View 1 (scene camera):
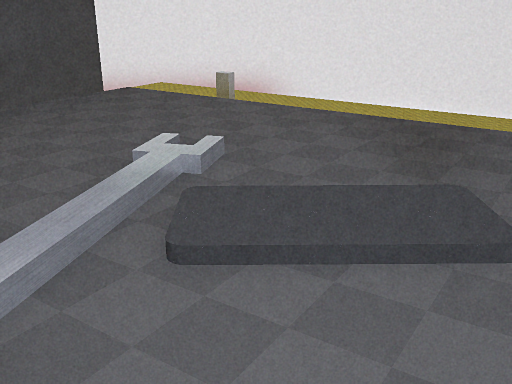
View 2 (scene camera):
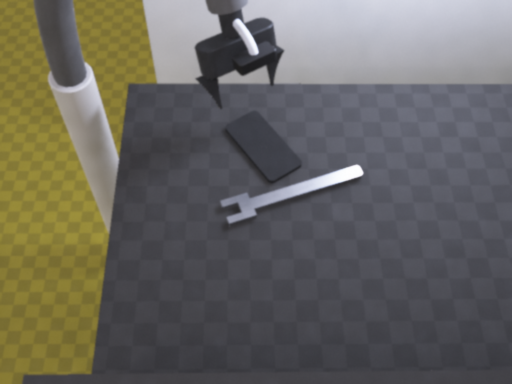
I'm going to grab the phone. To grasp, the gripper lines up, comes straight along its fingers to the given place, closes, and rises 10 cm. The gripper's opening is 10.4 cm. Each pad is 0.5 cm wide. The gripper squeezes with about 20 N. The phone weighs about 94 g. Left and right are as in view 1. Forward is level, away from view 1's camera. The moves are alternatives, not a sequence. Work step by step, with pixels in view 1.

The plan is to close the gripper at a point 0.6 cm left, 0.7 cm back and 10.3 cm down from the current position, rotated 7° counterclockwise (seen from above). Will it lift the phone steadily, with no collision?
Open fingertips: (375, 172) and (446, 250)
Their height above the table: 1.2 cm
Way in: clear.
Between the pads: nothing. They close 0.1 cm short of it.
Answer: No

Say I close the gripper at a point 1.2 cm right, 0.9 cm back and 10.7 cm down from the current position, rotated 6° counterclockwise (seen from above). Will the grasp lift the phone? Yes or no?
Open fingertips: (405, 180) and (488, 262)
Their height above the table: 0.8 cm
Way in: clear.
The fingers overlap it by 0.3 cm from their tips.
Width at the pads: 7.6 cm
Once gripped, the pads press on it head-on.
Weight: about 94 g
Center of mass: (333, 219)
The pads can hold that.
Answer: Yes

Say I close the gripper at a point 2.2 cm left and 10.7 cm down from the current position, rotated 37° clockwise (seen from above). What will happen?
Open fingertips: (311, 240) and (410, 181)
Their height above the table: 0.7 cm
Way in: a finger hits the phone at (316, 238).
Answer: A finger hits the phone on the way in.

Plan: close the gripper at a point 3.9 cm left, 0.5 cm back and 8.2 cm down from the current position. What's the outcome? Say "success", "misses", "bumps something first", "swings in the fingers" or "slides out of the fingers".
Open fingertips: (351, 201) and (330, 137)
Their height above the table: 3.3 cm
Way in: clear.
Between the pads: nothing. They close 2.4 cm short of it.
Answer: misses

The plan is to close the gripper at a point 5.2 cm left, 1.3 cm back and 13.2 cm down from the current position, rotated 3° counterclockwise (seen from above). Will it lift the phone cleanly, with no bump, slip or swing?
Open fingertips: (323, 320) and (303, 221)
Their height above the table: -1.8 cm
Way in: a finger hits the table at (319, 194).
Answer: No.
